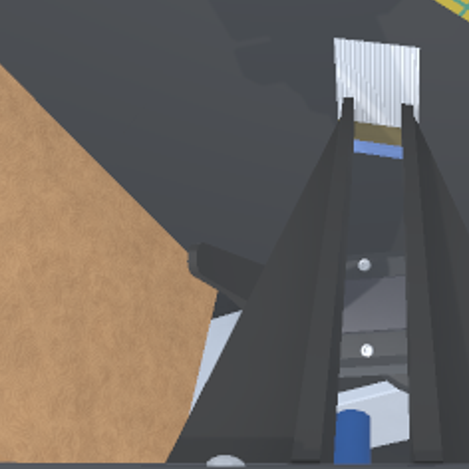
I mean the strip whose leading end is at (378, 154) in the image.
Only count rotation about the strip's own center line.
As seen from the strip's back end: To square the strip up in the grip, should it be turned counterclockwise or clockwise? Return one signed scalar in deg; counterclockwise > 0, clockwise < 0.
14.9
